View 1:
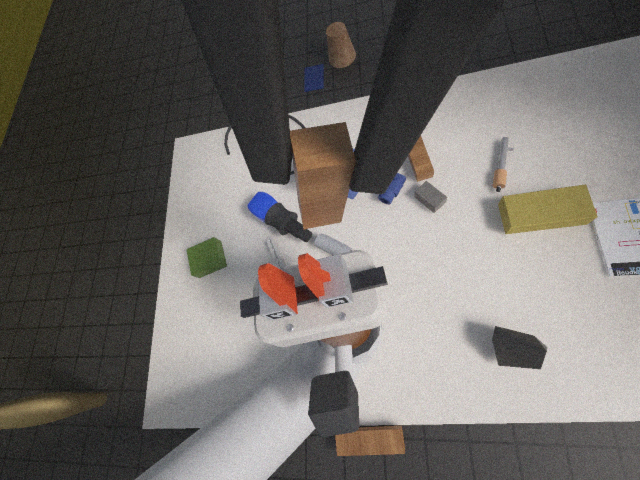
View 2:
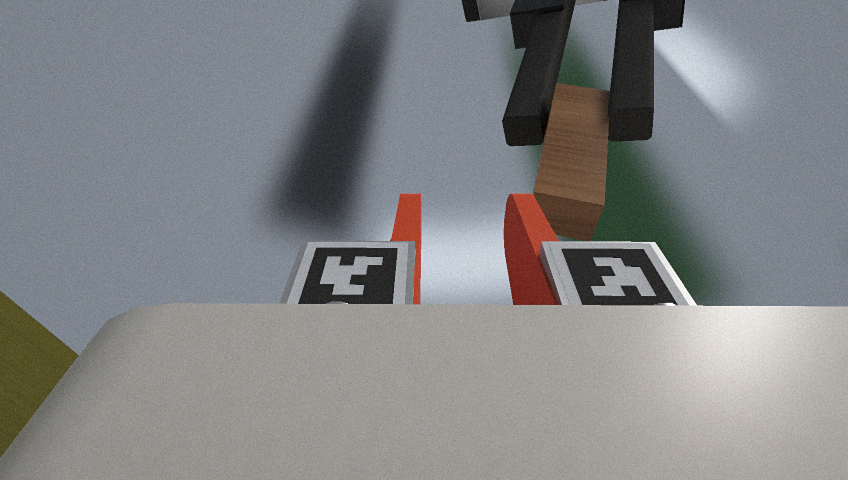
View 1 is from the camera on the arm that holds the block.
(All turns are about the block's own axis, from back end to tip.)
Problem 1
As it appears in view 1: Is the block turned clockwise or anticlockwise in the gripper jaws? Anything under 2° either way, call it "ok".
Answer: anticlockwise
